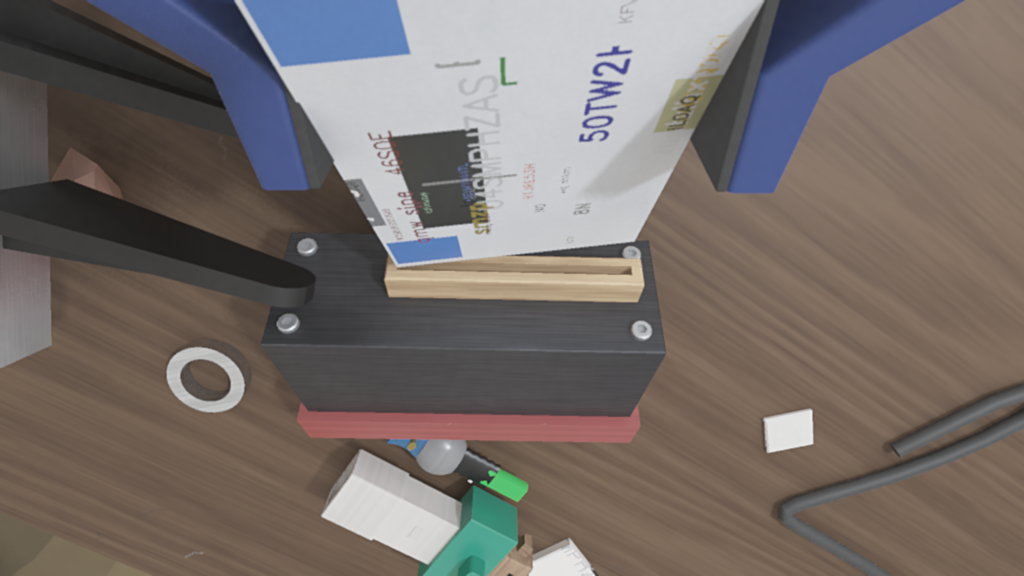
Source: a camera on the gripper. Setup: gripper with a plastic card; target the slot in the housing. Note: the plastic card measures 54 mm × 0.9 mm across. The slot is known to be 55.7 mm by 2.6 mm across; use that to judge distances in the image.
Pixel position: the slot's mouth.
(515, 268)
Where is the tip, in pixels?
(516, 252)
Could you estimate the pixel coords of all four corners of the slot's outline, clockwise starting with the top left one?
(397, 260), (631, 266), (632, 275), (396, 269)
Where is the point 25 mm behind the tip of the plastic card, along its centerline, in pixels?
(516, 205)
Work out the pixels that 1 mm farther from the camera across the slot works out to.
3.5
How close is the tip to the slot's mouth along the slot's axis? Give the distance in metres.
0.007 m
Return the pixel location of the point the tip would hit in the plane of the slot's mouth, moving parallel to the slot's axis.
(515, 269)
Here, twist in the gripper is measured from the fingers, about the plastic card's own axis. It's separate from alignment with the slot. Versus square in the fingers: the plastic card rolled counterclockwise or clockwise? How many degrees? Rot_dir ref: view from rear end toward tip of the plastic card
7 deg counterclockwise
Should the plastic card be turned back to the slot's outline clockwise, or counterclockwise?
clockwise
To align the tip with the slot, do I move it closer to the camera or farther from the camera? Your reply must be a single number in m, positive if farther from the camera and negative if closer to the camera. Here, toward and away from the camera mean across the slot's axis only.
0.001
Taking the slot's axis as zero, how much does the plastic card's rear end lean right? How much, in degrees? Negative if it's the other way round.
-1
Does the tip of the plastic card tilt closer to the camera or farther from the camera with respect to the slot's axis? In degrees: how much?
16 deg farther
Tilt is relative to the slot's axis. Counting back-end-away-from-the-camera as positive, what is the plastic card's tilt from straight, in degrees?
-16 degrees
